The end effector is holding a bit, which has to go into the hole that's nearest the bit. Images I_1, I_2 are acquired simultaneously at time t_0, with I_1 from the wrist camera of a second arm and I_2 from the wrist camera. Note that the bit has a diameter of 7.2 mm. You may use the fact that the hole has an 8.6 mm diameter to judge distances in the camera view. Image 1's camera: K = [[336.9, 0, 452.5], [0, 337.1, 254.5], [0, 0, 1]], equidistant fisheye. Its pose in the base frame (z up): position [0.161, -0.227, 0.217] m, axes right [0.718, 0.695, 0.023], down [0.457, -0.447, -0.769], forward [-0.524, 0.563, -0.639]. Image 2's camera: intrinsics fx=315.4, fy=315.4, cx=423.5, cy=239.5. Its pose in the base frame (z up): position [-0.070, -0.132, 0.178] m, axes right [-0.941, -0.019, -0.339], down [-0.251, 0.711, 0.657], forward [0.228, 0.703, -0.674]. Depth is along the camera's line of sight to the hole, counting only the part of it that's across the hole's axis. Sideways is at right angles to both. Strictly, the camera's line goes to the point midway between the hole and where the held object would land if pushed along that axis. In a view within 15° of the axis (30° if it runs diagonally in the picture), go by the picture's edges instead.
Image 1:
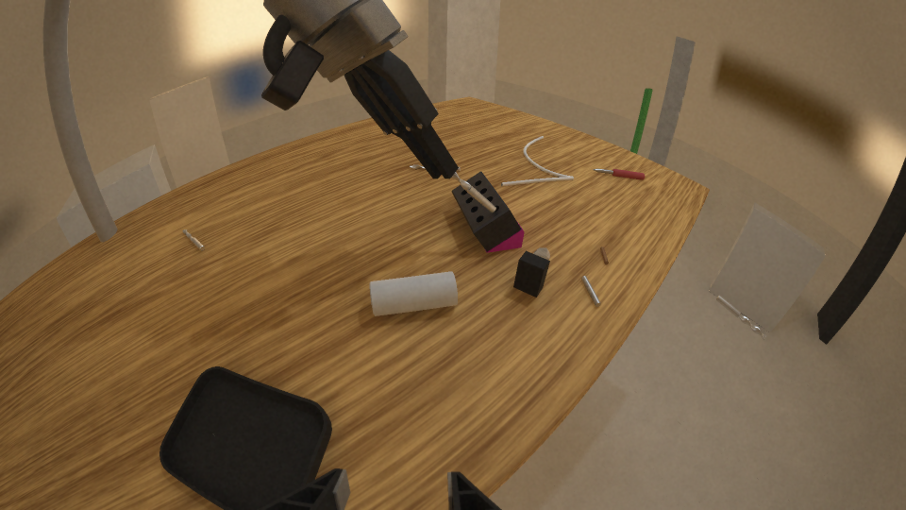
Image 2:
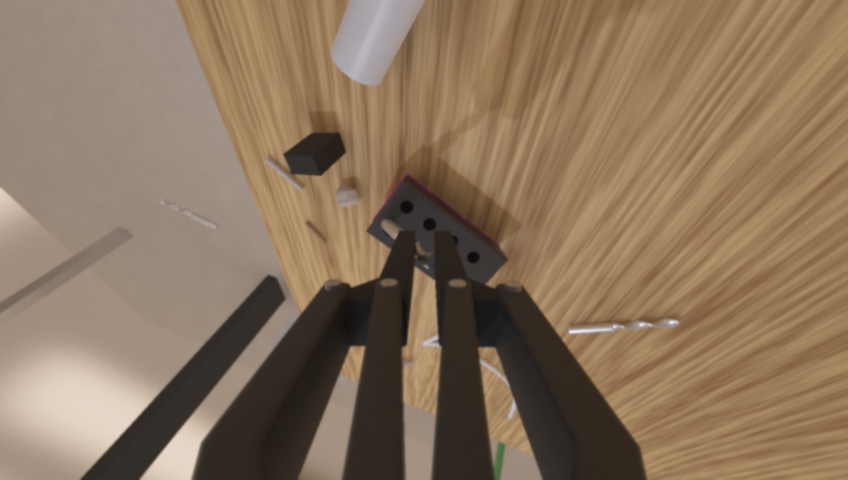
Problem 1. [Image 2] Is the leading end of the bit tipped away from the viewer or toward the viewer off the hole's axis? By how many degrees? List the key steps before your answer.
Leading end at [386, 224]
50 mm back along its center line: [412, 245]
If it were straight, that would be at [373, 249]
The difference has a component of 17.5 px toward the viewer
At about 1.95 px/mm, that's 17.5 / 1.95 = 9.0 mm
Its tail end leans asin(9.0 / 50) = 10° that way, so its leading end points away from the viewer
Answer: away, 10°
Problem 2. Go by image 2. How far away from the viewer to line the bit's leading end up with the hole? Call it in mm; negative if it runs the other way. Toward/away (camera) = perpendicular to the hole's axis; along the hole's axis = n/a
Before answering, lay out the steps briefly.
Image 2: leading end at [386, 224], hole at [389, 229]
Image 1: leading end at [494, 210], hole at [495, 208]
Let g be the gap along the axis, d the offset away from image 2's camera, and s the offset to the right in image 2
s ≈ -3.2 mm
In image 2 it looks -2.2 mm out along the axis: 0.28 g + 0.96 d + 0.03 s = -2.2
In image 1 it looks -0.7 mm out along the axis: 0.78 g + 0.13 d + 0.61 s = -0.7
Solving: g = 2.1 mm, d = -2.8 mm
Answer: 2.8
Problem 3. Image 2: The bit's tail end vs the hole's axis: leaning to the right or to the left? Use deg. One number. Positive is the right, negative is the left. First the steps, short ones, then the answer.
Leading end at [386, 224]
50 mm back along its center line: [412, 245]
If it were straight, that would be at [373, 249]
The difference has a component of 33.1 px to the right
At about 2.06 px/mm, that's 33.1 / 2.06 = 16.1 mm
Its tail end leans asin(16.1 / 50) = 19° that way, so its leading end points to the left
Answer: 19
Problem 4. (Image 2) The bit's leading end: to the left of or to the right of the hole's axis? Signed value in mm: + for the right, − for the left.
-3.2
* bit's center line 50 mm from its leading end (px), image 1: [456, 177]
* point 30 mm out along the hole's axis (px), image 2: [383, 243]
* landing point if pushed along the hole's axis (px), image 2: [386, 223]
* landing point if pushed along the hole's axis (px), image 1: [494, 211]
